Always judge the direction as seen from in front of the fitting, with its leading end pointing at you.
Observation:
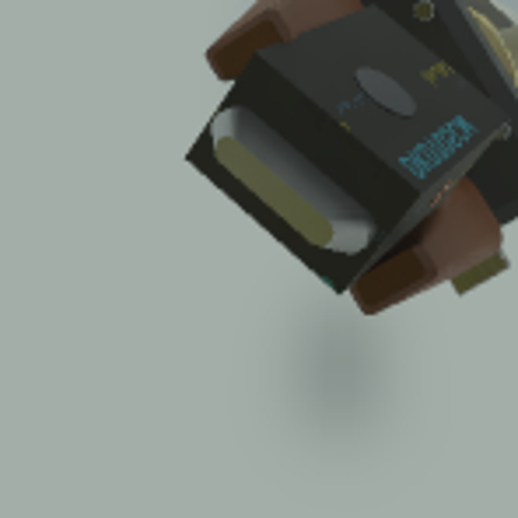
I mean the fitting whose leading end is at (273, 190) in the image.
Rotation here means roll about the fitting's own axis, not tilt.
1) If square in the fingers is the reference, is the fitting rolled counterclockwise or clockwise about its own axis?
counterclockwise
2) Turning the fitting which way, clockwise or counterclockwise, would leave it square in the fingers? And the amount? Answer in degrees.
clockwise, 20°
